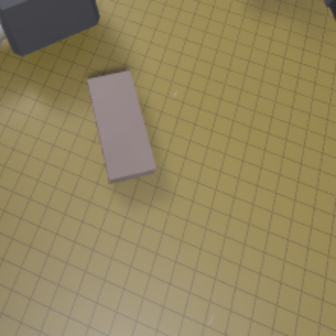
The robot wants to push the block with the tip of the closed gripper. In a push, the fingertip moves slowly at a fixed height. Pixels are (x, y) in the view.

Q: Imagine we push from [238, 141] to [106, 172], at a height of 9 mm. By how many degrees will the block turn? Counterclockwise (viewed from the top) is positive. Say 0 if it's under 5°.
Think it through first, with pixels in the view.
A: In the view, it goes mostly left.
The center of mass is at [119, 125].
The push's line passes below the center of mass.
Pushing left, below the center of mass, turns it clockwise.
Answer: -60
